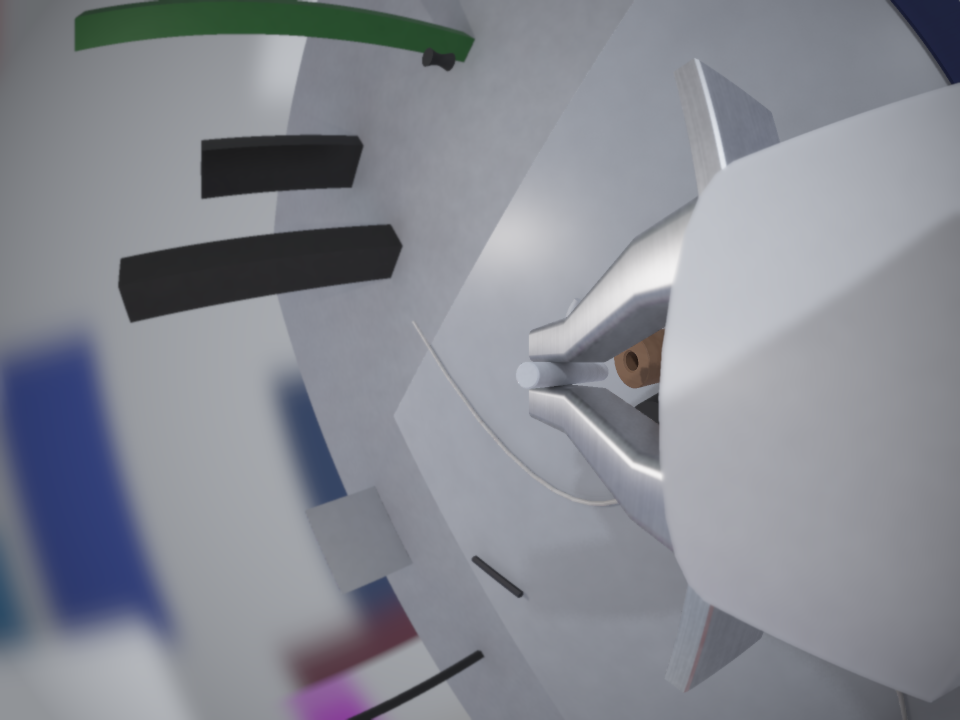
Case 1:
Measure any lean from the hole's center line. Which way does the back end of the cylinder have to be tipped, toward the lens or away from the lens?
Away from the lens
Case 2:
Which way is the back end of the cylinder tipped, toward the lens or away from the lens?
Toward the lens
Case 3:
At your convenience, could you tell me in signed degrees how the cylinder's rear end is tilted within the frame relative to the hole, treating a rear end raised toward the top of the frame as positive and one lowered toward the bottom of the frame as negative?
+3°
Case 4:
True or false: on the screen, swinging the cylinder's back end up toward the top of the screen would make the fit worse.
True
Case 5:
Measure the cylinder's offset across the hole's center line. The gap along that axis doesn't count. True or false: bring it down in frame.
False
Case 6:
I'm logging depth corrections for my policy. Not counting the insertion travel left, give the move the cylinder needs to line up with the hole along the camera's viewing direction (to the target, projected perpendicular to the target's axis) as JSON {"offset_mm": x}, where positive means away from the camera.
{"offset_mm": -3.5}
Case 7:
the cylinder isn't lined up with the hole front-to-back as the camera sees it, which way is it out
back, away from the camera
